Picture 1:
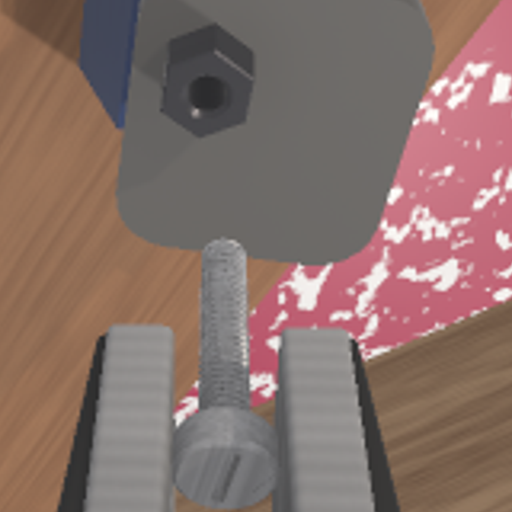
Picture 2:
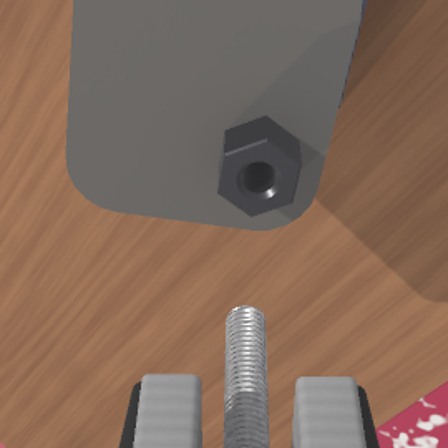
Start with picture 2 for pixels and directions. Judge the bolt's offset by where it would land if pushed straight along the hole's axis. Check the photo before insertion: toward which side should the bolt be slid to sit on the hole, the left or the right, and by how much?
The right, 2.6 mm

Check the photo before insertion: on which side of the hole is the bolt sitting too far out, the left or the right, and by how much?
The left, 2.6 mm
